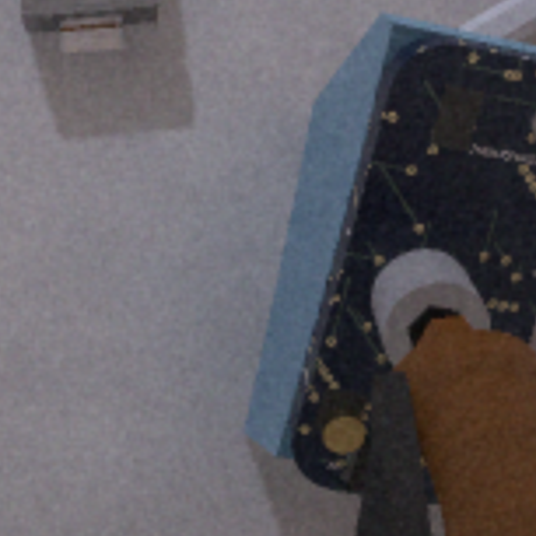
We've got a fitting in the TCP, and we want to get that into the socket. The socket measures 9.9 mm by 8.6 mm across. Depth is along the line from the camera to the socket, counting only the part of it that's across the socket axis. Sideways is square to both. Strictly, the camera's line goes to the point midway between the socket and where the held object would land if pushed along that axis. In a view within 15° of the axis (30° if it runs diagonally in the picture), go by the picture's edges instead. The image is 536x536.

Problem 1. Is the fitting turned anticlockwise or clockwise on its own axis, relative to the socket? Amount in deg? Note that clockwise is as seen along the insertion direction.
anticlockwise, 18°
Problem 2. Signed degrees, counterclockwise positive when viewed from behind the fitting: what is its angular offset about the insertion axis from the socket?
+18
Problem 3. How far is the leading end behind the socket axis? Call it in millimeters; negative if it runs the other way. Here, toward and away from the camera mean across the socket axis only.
-2.2
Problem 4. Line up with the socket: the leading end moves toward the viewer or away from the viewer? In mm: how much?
away, 2.2 mm
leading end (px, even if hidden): [446, 338]
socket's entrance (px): [437, 333]
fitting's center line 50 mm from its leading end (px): [524, 514]
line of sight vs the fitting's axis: 26°
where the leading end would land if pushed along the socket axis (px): [437, 319]
